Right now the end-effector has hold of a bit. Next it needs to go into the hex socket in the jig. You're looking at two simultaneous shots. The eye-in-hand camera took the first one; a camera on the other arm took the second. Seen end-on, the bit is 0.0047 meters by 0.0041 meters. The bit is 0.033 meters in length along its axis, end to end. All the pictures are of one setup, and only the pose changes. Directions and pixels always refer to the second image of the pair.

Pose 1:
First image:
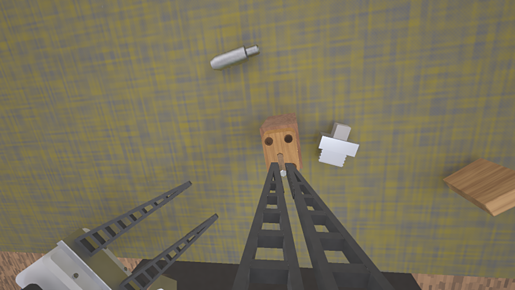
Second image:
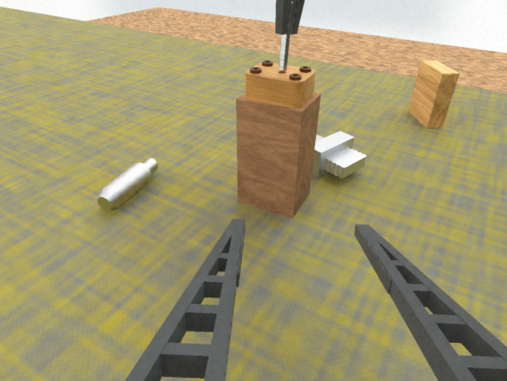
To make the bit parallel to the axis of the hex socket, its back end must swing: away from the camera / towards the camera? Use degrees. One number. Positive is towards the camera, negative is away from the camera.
5

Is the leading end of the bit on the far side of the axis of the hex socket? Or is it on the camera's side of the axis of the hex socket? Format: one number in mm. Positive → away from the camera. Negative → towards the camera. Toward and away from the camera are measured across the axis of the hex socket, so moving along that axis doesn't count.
0

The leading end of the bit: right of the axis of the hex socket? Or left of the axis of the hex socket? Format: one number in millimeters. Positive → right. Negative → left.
0
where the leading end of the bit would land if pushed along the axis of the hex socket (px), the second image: (282, 72)

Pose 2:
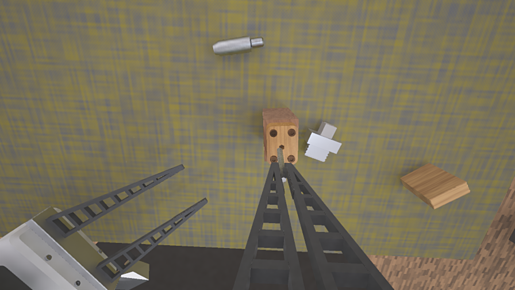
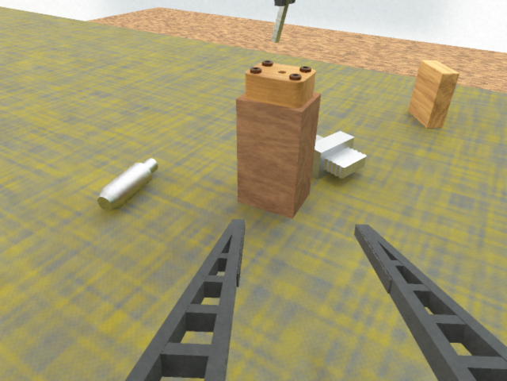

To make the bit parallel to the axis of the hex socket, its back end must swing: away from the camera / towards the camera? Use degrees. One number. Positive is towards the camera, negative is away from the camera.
-6

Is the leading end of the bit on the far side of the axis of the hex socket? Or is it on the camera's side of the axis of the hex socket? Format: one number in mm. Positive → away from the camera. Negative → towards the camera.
-1

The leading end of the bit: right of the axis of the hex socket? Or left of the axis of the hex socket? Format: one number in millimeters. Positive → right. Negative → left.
-5
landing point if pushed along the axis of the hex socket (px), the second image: (273, 72)

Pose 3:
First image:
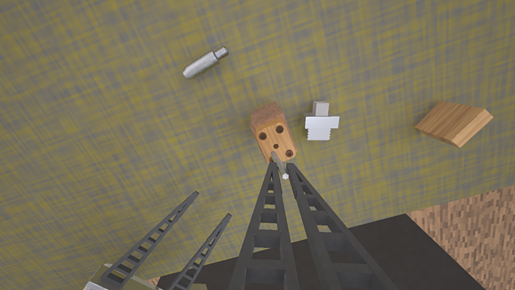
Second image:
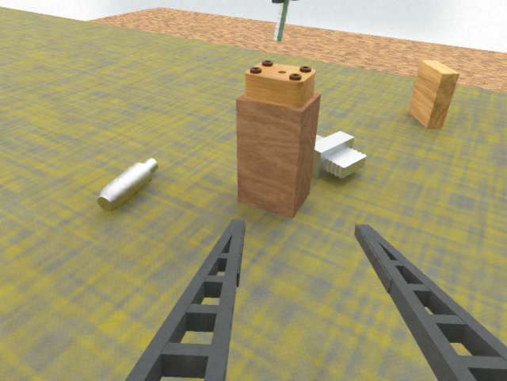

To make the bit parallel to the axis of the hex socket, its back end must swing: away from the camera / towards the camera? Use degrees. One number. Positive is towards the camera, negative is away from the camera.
4

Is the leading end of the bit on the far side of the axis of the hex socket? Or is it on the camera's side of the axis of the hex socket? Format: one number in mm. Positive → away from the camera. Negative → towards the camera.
-2

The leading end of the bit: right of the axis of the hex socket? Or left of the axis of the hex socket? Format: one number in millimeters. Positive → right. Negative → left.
-3
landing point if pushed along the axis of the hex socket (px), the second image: (276, 73)
